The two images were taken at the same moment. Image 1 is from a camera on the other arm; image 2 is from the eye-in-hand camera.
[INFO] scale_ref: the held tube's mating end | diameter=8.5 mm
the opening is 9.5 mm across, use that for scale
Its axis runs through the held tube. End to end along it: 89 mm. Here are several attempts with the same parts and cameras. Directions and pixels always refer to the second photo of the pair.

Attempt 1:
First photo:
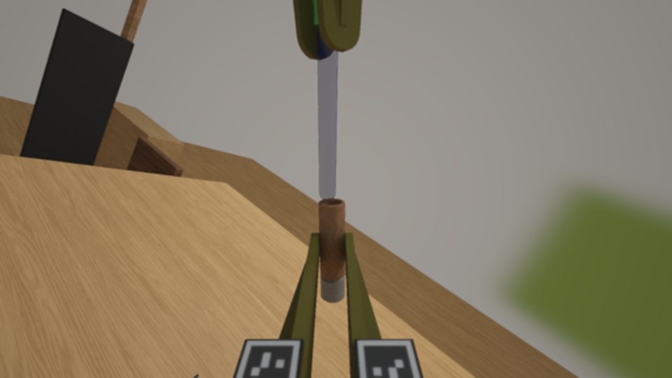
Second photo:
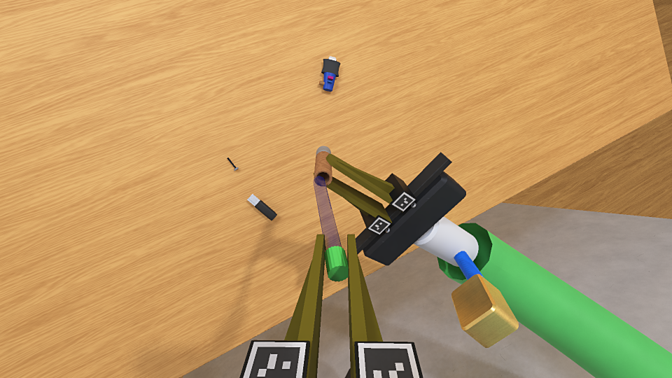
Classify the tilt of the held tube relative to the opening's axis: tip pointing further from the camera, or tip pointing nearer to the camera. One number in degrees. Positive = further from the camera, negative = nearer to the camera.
-4
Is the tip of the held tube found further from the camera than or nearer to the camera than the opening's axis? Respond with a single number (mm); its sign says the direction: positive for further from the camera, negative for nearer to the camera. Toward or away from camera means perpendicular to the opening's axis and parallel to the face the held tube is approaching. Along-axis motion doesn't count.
+0.5
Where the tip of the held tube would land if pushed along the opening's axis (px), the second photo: (318, 179)
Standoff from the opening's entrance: 0.3 mm

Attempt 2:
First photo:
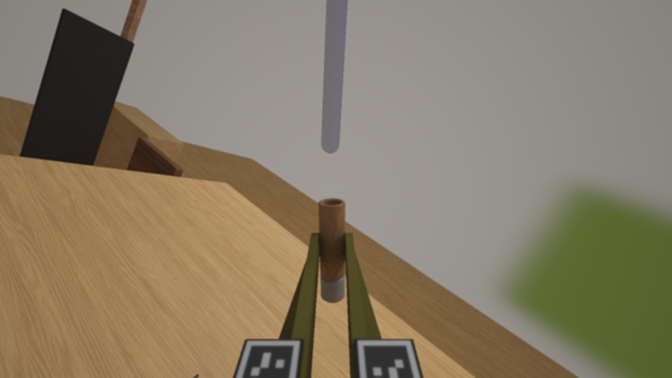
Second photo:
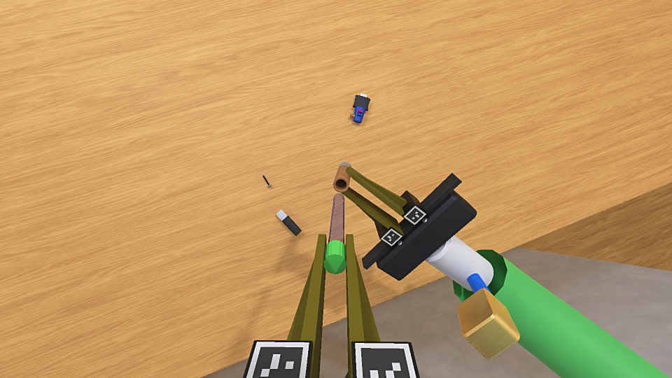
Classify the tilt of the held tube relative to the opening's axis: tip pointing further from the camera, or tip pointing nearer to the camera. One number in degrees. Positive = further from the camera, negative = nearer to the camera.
+2
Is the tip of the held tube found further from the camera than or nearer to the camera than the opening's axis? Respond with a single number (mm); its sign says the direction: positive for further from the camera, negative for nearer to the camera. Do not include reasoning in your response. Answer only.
+1.1
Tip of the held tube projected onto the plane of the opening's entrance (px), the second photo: (341, 186)
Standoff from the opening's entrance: 24.8 mm

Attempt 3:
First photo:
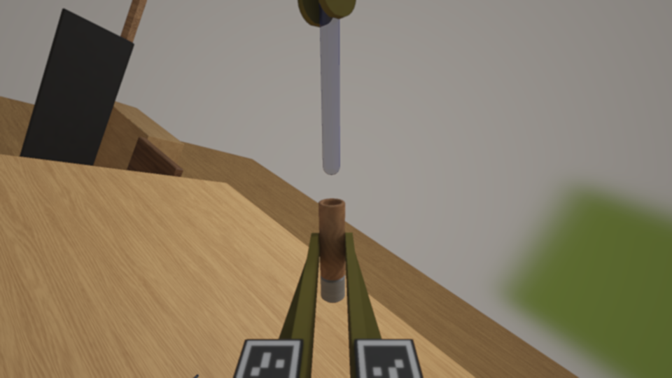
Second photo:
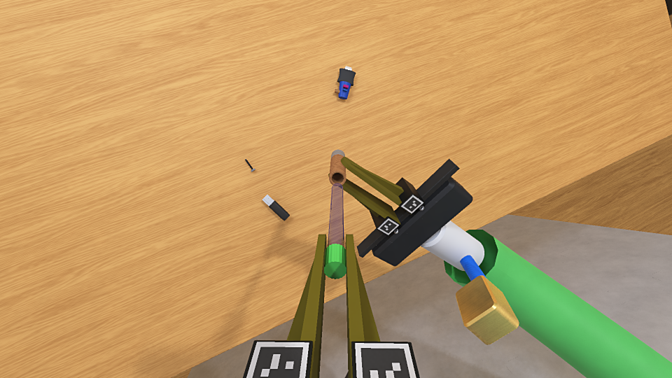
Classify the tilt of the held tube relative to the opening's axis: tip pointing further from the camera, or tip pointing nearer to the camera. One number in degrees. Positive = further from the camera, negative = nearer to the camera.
0
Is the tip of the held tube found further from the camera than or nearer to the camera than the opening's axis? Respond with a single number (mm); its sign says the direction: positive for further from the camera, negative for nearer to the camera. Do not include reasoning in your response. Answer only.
0.0
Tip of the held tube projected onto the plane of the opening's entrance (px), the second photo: (337, 178)
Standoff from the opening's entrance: 14.0 mm

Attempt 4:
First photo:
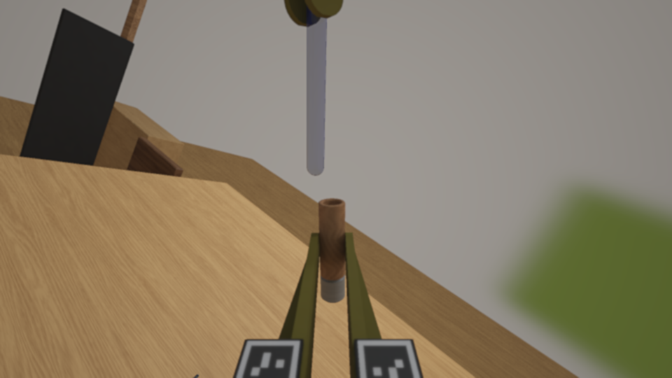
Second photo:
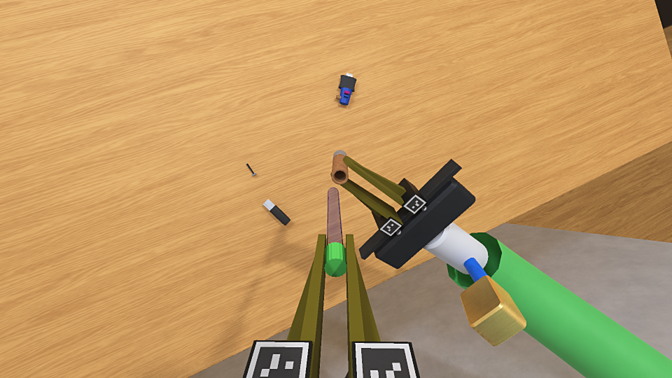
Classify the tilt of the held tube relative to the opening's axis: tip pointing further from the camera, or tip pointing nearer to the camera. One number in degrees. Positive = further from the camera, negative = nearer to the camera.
+1
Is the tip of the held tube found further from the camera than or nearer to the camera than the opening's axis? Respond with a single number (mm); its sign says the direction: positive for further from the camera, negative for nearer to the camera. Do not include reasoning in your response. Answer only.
+6.2
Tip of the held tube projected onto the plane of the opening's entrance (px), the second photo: (333, 183)
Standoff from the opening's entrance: 13.7 mm

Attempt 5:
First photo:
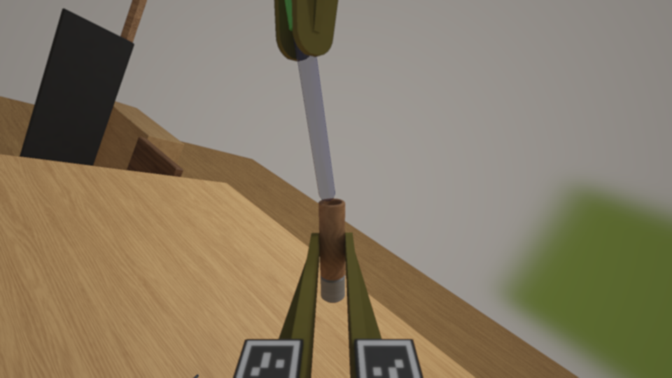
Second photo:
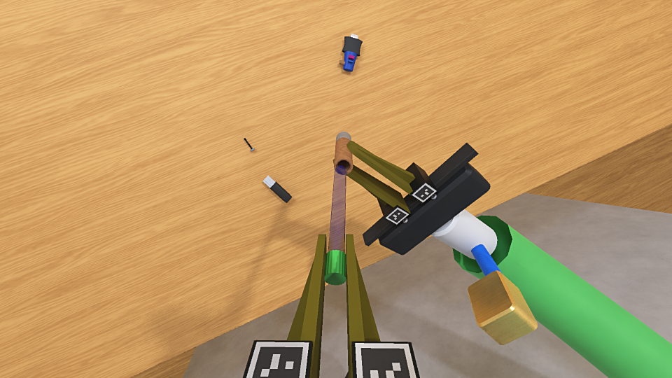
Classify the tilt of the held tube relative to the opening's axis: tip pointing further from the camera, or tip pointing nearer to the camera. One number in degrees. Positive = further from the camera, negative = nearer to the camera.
-8
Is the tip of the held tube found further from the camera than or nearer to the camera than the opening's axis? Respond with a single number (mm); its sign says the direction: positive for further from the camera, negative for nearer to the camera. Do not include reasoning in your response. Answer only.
+0.8
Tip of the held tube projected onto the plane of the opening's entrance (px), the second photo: (340, 167)
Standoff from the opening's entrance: 0.5 mm

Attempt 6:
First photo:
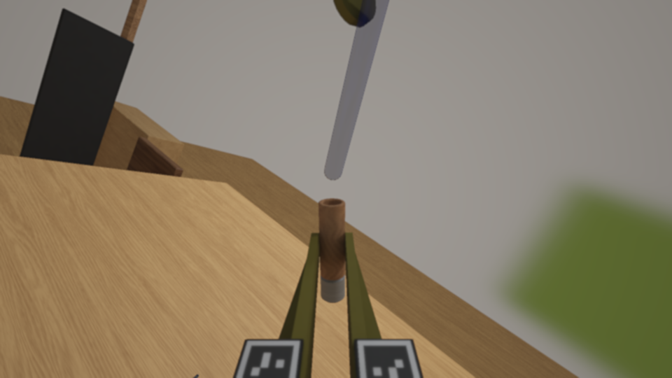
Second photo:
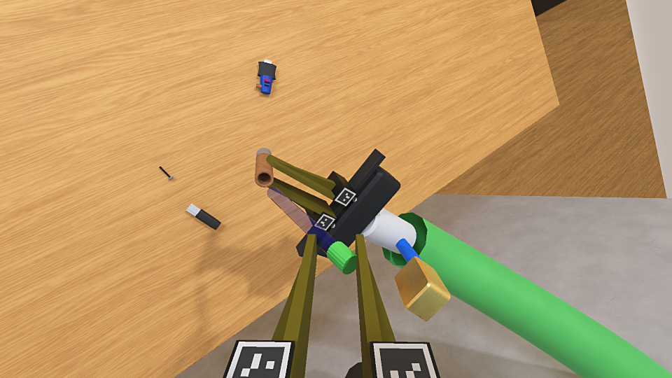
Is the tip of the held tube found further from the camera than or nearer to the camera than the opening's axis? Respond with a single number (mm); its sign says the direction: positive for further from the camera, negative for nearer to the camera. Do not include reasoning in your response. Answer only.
+2.9
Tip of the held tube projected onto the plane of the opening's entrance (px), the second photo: (270, 182)
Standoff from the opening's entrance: 13.3 mm
